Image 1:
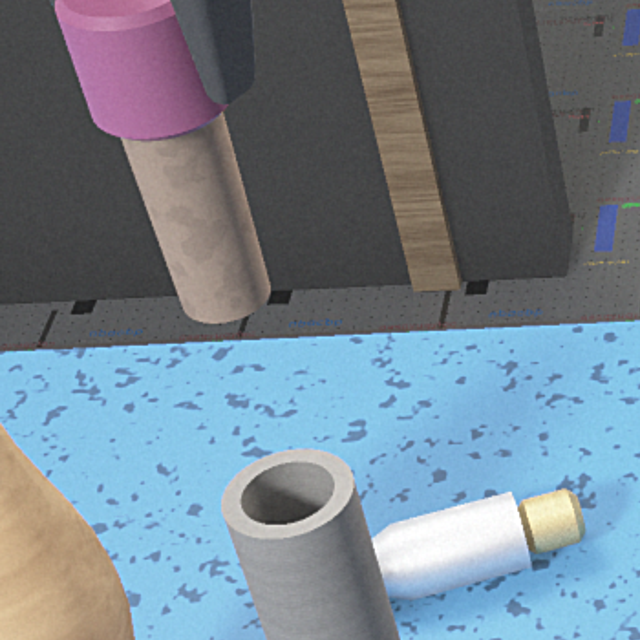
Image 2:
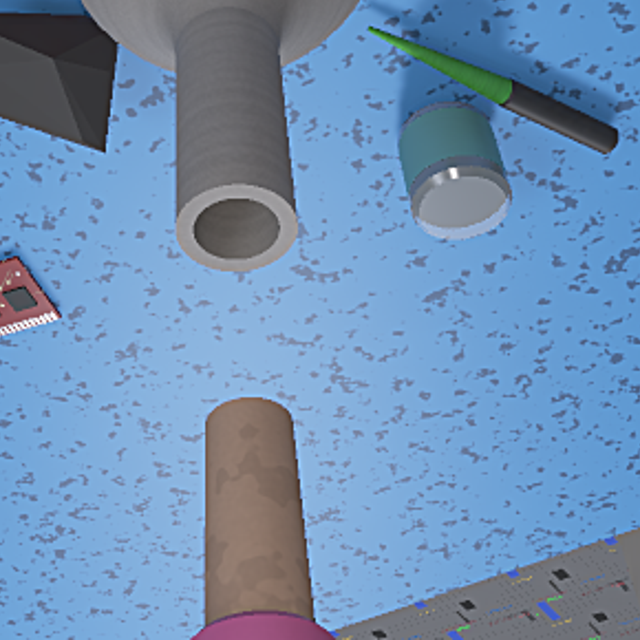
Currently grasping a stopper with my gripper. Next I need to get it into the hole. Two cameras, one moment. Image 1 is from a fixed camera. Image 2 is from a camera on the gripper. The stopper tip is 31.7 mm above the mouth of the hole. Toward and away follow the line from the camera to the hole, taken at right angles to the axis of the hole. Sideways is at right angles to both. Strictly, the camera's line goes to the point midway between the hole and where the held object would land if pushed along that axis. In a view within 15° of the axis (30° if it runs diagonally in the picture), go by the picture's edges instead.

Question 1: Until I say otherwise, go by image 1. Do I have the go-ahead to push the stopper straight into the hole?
Yes. It's lined up and straight, so push it straight in.
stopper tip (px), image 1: [226, 296]
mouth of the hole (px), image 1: [287, 492]
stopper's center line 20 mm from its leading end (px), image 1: [181, 153]
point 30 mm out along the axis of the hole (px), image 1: [228, 307]
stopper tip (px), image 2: [249, 424]
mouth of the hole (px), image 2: [236, 229]
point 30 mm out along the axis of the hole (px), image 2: [245, 412]
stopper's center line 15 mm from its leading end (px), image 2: [255, 542]
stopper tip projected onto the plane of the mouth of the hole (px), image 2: [238, 229]
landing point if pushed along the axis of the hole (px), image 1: [289, 493]
